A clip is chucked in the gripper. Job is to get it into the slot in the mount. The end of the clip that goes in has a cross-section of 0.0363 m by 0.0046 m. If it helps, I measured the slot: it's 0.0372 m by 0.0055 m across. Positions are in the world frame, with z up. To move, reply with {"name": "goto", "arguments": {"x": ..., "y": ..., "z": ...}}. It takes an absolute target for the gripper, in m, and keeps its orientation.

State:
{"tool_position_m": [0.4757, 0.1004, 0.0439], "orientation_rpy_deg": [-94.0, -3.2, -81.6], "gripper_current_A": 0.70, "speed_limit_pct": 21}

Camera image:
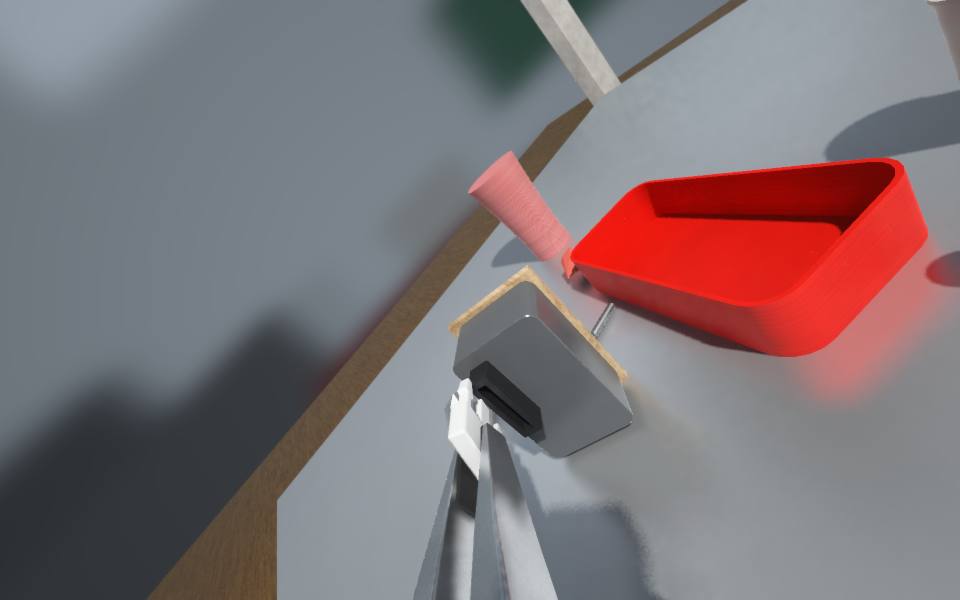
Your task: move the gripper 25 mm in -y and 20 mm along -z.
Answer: {"name": "goto", "arguments": {"x": 0.4757, "y": 0.0754, "z": 0.0239}}
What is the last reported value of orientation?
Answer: [-94.0, -3.2, -81.6]
